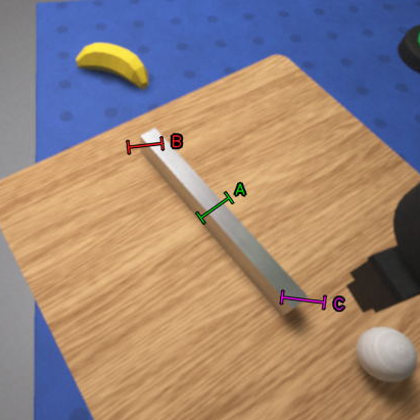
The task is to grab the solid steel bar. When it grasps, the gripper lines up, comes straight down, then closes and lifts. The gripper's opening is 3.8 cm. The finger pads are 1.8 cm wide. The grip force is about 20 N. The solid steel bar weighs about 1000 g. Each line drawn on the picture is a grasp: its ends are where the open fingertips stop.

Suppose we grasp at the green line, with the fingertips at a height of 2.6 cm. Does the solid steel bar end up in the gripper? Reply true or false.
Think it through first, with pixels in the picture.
Open fingertips: [200, 217] and [229, 197]
Way in: clear.
The fingers overlap it by 0.3 cm from their tips.
Width at the pads: 1.9 cm
Once gripped, the pads press on it head-on.
Weight: about 1000 g
Center of mass: [212, 214], 0.2 cm horizontally from the middle of where it's gripped
The pads can hold that.
Answer: true
